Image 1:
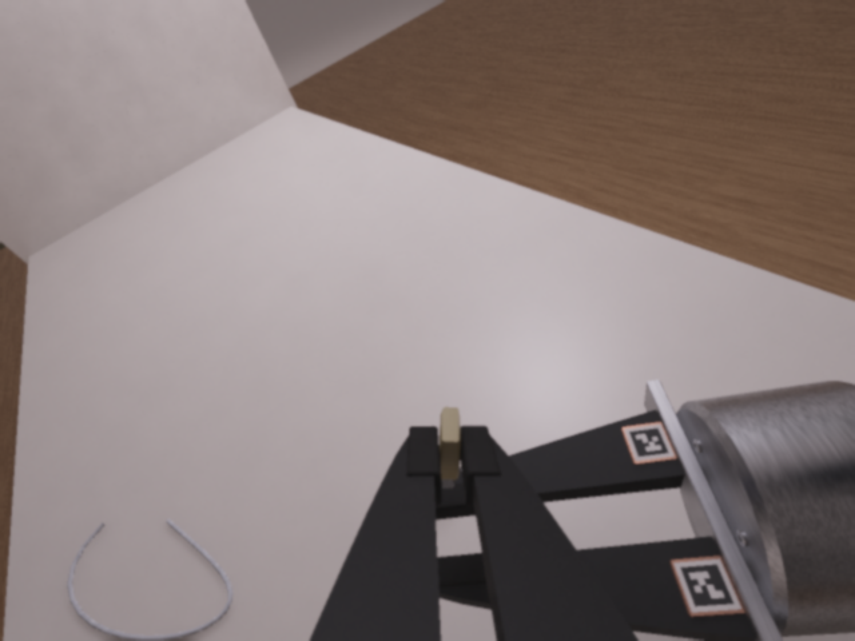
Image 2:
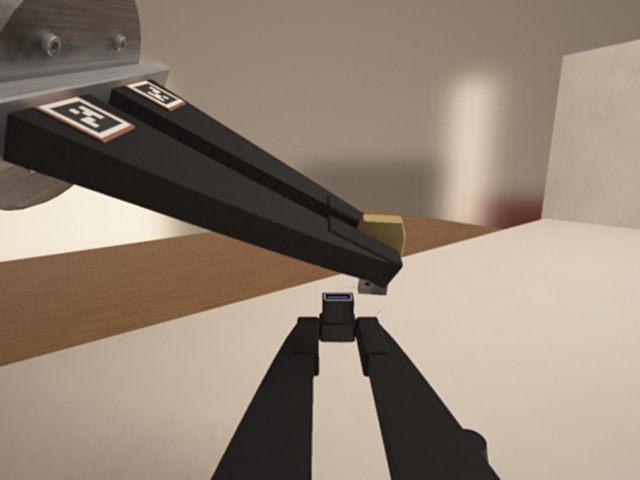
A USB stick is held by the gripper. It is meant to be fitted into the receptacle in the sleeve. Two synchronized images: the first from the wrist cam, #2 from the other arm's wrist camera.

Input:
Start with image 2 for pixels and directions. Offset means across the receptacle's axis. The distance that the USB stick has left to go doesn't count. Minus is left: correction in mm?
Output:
-15 mm

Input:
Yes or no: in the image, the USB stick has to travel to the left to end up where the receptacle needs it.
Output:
Yes

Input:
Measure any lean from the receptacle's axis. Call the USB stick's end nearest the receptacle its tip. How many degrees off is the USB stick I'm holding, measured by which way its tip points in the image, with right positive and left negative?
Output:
-3°

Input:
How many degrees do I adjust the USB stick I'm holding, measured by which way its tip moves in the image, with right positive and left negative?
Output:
3°

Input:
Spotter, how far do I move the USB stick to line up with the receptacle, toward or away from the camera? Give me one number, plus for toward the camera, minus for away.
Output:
-17 mm

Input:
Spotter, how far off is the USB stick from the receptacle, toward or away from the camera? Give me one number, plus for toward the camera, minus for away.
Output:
+17 mm

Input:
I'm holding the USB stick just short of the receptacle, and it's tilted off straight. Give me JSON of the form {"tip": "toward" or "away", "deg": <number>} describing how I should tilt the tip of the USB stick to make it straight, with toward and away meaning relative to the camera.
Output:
{"tip": "toward", "deg": 6}

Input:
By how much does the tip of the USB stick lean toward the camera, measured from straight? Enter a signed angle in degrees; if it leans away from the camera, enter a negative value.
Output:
-6°

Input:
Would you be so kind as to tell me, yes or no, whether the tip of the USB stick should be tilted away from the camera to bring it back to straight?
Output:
No
